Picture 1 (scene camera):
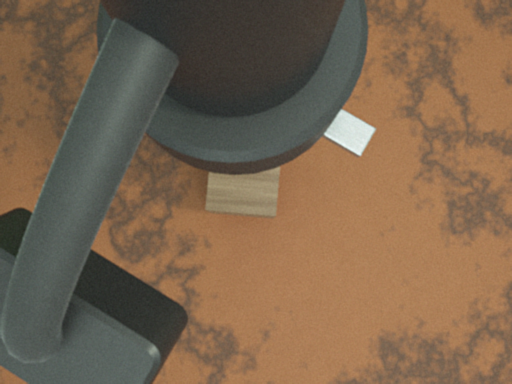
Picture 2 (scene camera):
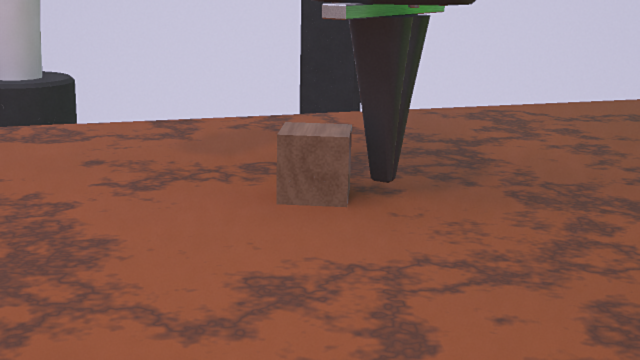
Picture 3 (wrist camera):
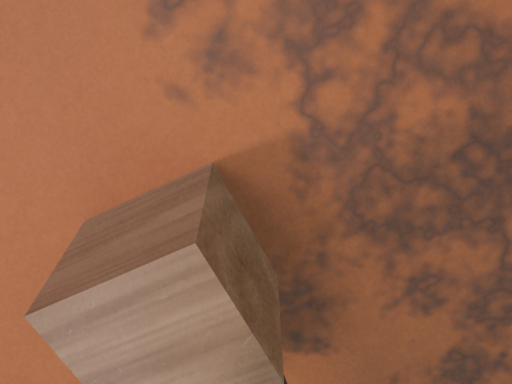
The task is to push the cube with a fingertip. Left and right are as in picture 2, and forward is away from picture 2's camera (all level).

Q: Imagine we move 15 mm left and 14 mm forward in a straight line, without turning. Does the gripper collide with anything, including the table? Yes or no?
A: Yes
